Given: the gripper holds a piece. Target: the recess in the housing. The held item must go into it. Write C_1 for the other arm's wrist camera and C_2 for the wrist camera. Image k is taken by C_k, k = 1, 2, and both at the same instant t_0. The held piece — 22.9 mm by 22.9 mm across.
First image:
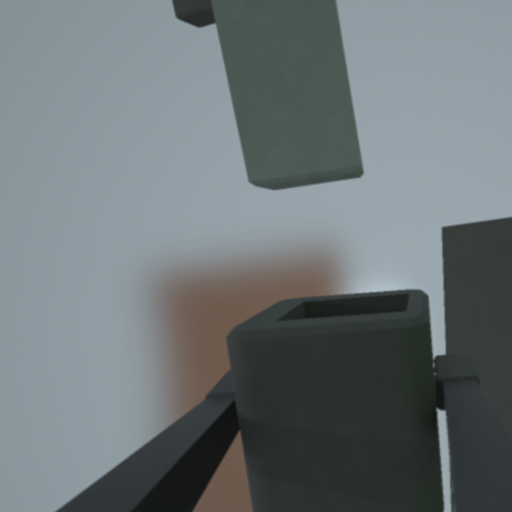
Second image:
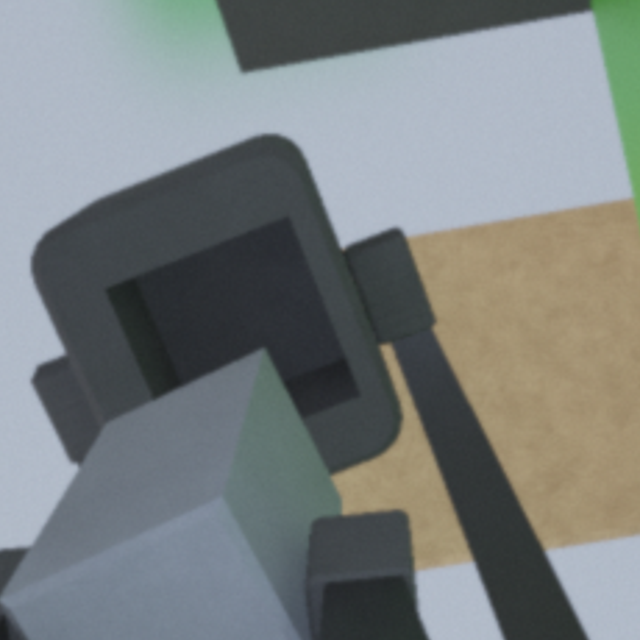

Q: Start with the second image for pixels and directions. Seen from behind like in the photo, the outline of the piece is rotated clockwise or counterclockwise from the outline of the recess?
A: counterclockwise
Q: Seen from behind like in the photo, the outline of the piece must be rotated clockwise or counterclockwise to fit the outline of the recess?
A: clockwise
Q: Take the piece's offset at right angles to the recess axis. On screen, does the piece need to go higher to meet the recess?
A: Yes
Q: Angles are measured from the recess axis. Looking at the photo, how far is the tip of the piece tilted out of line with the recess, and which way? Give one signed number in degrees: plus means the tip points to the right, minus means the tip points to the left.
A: 3.0°
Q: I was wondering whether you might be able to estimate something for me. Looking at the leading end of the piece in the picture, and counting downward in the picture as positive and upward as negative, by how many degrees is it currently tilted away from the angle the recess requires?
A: -2.6°
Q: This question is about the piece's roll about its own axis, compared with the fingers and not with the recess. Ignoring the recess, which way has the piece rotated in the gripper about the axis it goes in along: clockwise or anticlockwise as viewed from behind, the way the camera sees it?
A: anticlockwise
